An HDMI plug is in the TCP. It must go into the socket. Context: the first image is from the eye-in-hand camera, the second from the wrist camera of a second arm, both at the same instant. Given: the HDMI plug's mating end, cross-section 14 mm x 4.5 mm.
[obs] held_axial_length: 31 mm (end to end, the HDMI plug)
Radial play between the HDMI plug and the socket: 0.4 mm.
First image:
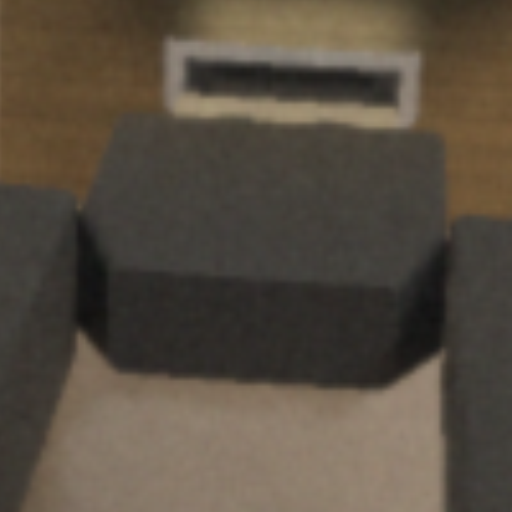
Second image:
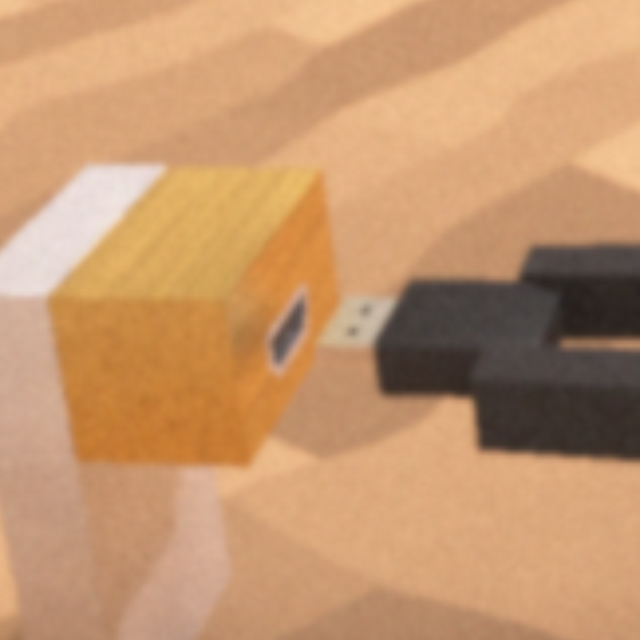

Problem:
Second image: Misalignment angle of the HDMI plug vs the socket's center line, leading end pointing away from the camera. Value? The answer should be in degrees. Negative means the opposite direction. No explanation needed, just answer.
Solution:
0.0
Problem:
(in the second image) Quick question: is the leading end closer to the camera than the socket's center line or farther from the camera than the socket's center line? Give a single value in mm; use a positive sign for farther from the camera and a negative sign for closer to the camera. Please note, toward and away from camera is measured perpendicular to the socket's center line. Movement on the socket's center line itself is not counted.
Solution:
0.2
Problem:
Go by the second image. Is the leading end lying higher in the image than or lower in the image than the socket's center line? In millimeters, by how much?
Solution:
0.1 mm lower
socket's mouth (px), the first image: (290, 99)
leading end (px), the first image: (286, 132)
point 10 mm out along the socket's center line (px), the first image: (282, 149)
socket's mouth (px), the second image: (289, 332)
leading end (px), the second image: (331, 334)
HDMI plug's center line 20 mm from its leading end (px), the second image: (471, 337)
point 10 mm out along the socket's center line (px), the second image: (357, 334)
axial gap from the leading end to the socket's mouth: 6.1 mm
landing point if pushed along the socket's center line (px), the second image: (289, 333)
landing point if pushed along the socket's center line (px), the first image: (292, 102)
